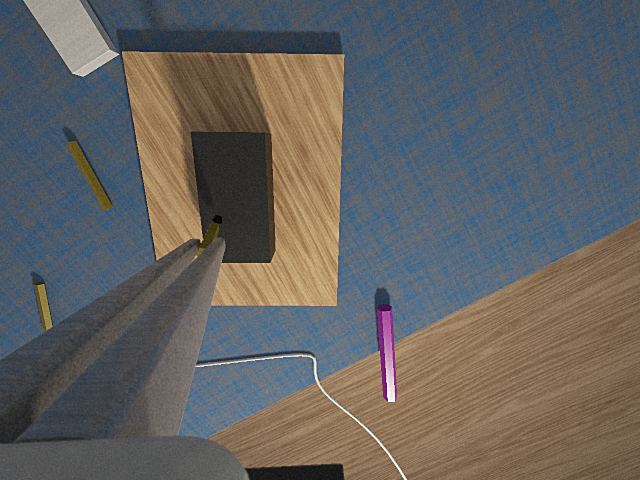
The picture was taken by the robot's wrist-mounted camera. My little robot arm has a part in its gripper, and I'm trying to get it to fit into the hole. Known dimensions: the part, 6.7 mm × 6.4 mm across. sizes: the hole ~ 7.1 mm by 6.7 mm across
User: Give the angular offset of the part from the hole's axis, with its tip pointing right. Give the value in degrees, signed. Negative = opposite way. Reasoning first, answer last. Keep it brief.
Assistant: Tip at (214, 227)
30 mm back along its center line: (208, 241)
If it were straight, that would be at (195, 241)
The difference has a component of 12.2 px right
At about 1.86 px/mm, that's 12.2 / 1.86 = 6.6 mm
Its tail end leans asin(6.6 / 30) = 13° that way, so its tip points left
Final answer: -13
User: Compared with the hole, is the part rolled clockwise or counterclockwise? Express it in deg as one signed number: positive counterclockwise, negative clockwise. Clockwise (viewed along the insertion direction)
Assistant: 3
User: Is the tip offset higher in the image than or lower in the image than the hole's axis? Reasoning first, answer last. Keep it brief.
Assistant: Tip at (214, 227), hole at (217, 219)
Gap along the axis ≈ 8.9 mm
Pushed straight in, it lands at (218, 223)
Its miss has a component of 3.9 px down in the image
Scale that way ≈ 1.47 px/mm
Offset = 3.9 / 1.47 = 2.7 mm
Final answer: lower
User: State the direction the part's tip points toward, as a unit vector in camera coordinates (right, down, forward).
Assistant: [-0.23, -0.30, 0.93]
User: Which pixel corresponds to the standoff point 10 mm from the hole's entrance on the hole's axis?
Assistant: (212, 223)
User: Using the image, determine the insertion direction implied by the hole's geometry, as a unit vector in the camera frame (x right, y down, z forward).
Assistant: [-0.01, -0.30, 0.95]
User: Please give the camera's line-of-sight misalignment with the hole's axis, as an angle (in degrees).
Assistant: 23
